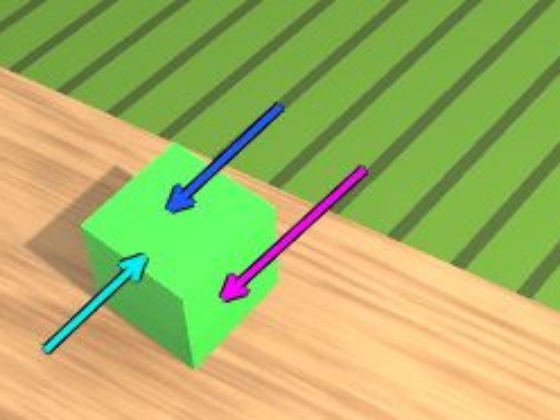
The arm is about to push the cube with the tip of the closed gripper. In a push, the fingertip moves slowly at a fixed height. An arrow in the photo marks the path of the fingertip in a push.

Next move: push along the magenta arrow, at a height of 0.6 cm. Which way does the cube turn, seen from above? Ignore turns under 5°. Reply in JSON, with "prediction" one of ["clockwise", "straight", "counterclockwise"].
{"prediction": "clockwise"}
